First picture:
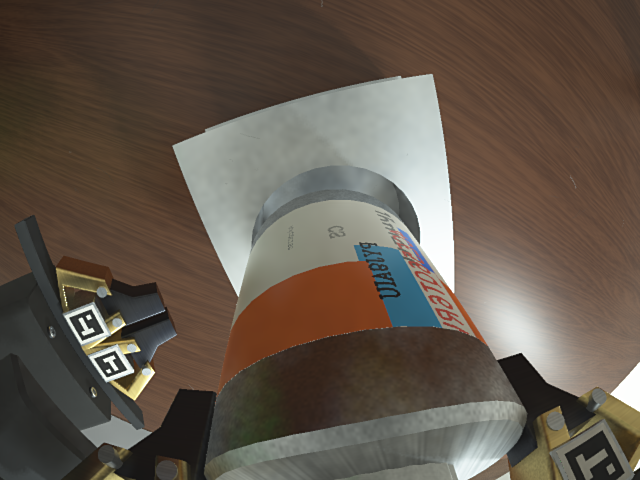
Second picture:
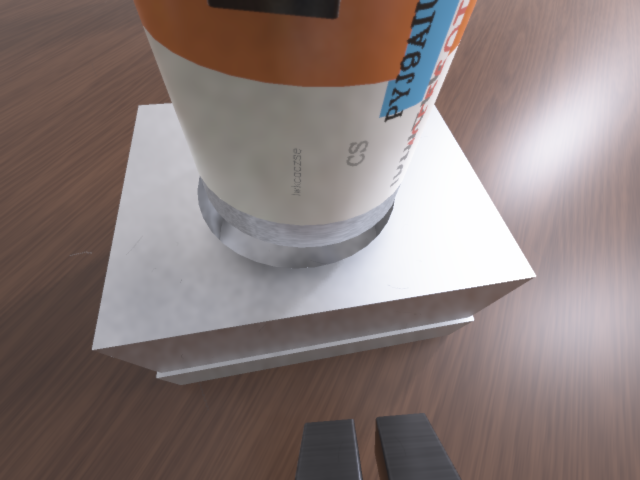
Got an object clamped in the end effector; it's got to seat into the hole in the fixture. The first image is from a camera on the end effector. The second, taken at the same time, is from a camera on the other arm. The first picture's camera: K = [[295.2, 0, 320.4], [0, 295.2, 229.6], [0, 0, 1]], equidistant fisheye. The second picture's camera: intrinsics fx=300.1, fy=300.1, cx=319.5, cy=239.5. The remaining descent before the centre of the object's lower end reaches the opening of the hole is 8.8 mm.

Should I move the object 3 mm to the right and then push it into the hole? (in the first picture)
Yes. It's already straight, so go ahead.
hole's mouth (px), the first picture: (337, 250)
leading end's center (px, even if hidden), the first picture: (332, 266)
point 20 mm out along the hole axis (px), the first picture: (342, 277)
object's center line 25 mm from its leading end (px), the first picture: (340, 307)
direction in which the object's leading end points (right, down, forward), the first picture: [-0.07, -0.44, 0.90]
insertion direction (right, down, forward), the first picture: [-0.03, -0.43, 0.90]
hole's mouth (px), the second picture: (298, 180)
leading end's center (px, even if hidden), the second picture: (303, 169)
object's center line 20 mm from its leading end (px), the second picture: (304, 118)
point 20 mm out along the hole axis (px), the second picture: (297, 136)
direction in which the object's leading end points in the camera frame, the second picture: [-0.06, 0.54, 0.84]
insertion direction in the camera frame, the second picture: [-0.05, 0.51, 0.86]
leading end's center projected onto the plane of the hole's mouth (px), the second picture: (303, 186)
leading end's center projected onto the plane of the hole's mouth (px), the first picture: (330, 254)
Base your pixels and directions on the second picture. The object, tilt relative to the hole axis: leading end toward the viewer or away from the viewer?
toward
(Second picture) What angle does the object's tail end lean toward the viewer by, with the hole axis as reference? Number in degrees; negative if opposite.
-2.0
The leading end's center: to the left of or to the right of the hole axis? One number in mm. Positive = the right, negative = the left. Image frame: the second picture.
2
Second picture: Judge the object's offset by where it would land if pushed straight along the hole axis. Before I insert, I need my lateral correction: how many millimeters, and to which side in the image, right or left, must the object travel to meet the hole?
2 mm, left
